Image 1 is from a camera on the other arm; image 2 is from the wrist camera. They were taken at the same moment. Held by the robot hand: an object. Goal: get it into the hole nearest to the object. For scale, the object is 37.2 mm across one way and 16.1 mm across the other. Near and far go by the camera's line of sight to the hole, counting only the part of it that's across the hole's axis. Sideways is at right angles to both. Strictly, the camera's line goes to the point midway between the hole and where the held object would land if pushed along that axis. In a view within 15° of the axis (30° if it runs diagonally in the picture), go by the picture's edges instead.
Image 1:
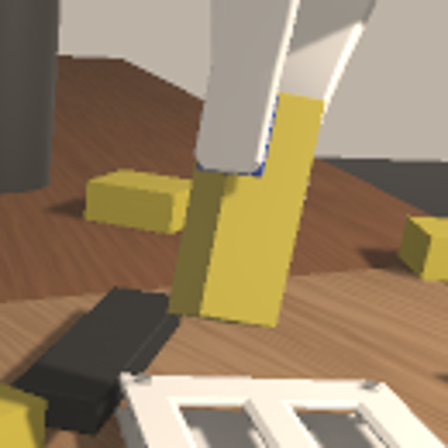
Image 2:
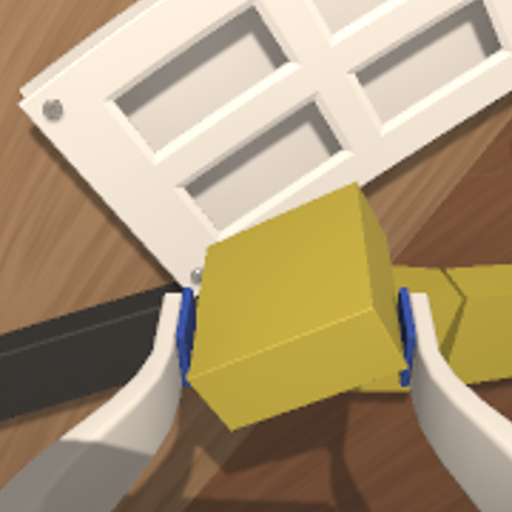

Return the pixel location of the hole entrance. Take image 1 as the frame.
(226, 429)
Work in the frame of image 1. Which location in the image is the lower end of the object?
(217, 320)
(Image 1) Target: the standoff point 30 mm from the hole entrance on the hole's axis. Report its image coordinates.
(247, 299)
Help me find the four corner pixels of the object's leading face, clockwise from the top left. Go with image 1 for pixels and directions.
(167, 313), (199, 315), (275, 328), (232, 324)
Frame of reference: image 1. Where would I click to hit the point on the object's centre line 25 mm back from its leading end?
(241, 199)
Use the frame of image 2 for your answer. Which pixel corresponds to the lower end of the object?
(296, 241)
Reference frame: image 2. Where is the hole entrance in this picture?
(266, 169)
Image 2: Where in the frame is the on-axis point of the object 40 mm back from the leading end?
(296, 365)
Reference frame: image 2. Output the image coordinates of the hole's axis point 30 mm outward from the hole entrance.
(302, 231)
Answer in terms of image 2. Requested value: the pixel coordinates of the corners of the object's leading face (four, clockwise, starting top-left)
(207, 246), (356, 180), (386, 236), (242, 295)
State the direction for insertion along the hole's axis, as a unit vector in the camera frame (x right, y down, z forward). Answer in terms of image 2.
[-0.29, -0.61, 0.74]
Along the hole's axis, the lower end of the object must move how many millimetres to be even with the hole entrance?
24.5 mm
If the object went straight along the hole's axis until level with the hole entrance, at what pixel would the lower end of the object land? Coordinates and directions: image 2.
(267, 190)
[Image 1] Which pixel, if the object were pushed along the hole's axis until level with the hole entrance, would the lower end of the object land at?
(201, 424)
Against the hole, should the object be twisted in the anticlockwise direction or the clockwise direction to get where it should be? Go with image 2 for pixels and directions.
anticlockwise
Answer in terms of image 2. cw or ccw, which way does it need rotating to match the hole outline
ccw
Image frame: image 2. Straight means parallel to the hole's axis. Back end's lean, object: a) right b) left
b
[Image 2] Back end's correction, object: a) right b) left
a
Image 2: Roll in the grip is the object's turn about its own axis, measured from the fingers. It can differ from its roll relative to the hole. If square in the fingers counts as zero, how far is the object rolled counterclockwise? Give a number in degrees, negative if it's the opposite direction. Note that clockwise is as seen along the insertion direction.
27.3
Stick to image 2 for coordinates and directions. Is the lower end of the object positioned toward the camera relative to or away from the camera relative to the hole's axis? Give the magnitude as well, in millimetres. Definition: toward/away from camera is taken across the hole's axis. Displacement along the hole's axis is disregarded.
Away, 5.5 mm
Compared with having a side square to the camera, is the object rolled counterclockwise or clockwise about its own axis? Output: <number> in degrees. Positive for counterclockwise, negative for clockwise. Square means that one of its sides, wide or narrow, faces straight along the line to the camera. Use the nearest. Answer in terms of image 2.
27.3
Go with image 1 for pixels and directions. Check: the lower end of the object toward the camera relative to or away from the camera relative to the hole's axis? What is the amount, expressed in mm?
Away, 1.2 mm
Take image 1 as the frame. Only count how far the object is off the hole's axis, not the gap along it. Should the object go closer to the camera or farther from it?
Closer
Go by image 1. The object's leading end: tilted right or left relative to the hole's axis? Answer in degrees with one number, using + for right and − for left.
-2.9
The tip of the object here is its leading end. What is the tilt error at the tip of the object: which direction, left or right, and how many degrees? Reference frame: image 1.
Left, 2.9°
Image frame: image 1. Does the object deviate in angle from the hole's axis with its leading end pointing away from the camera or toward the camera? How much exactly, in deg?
Toward, 16.9 degrees
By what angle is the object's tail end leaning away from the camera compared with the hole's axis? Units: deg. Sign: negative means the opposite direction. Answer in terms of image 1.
16.9
